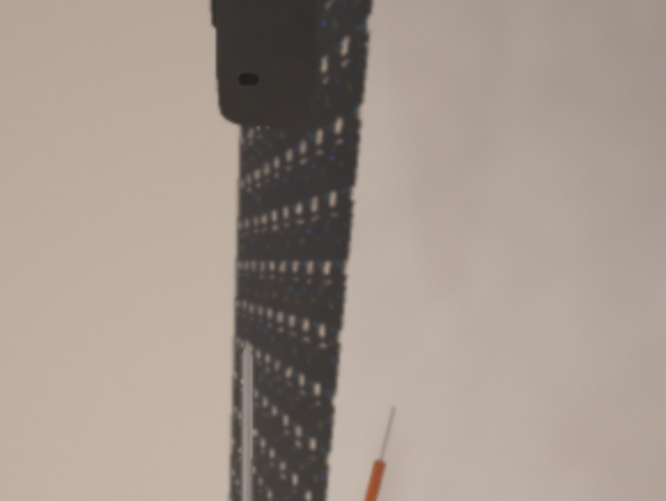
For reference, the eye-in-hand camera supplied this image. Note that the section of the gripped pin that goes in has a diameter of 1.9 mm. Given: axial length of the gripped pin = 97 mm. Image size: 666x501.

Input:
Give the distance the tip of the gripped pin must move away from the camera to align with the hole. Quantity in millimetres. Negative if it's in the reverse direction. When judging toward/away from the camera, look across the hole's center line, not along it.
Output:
1
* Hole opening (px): [248, 80]
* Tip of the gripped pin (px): [247, 340]
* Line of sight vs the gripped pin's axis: 80 degrees
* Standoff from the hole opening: 45 mm
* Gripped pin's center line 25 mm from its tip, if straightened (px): [246, 475]
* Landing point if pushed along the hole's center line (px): [248, 77]
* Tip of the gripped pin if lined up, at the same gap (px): [247, 340]
